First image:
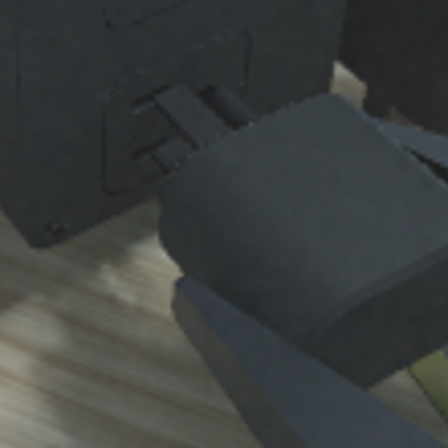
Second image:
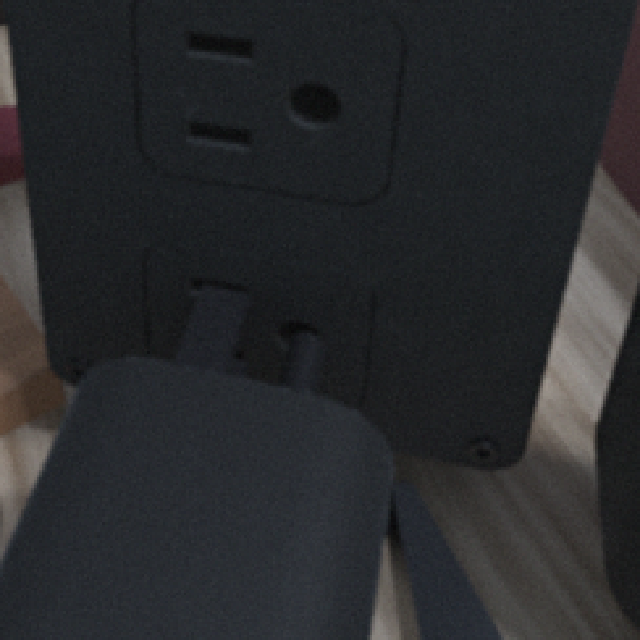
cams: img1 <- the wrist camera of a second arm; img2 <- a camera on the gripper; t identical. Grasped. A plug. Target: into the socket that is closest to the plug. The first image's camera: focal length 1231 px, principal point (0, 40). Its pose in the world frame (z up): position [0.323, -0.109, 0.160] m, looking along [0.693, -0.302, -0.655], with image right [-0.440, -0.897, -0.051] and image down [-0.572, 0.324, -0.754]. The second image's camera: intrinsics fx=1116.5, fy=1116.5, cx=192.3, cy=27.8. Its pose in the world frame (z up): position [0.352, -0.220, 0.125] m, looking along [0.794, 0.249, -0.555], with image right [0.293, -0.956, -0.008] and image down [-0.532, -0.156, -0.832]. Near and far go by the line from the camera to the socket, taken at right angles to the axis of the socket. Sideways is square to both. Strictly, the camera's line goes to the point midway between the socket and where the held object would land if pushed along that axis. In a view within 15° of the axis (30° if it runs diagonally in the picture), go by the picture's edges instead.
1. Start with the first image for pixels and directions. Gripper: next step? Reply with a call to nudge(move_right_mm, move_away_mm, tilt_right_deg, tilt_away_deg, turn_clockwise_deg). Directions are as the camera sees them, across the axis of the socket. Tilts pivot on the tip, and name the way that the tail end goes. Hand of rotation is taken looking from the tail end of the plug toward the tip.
nudge(-2.3, 0.9, 1, 2, 0)
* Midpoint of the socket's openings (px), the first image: (176, 113)
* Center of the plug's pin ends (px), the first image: (190, 108)
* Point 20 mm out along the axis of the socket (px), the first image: (247, 186)
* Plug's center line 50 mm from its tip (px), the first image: (389, 310)
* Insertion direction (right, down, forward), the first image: [-0.49, -0.55, 0.67]
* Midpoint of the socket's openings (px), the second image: (255, 330)
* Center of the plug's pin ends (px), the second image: (263, 333)
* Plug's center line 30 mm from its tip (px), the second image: (205, 537)
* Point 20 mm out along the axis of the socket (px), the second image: (222, 458)
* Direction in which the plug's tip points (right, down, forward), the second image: [0.26, -0.52, 0.81]
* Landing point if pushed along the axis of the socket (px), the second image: (266, 322)
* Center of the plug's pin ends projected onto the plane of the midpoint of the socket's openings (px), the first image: (183, 102)
